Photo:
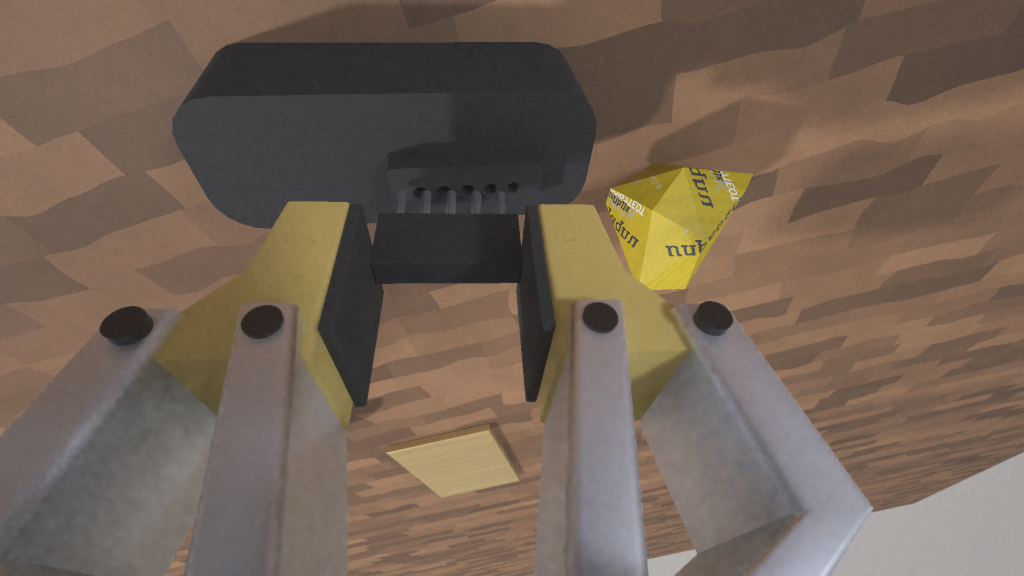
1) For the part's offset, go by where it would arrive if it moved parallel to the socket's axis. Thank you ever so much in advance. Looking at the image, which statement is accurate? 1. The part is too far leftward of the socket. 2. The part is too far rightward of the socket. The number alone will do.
1
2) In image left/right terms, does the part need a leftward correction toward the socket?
No
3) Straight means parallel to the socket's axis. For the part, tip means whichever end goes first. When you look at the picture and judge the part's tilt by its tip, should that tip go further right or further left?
The tip should go further left.
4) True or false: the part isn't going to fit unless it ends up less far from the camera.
False
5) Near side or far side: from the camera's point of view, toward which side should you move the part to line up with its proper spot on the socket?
Far side
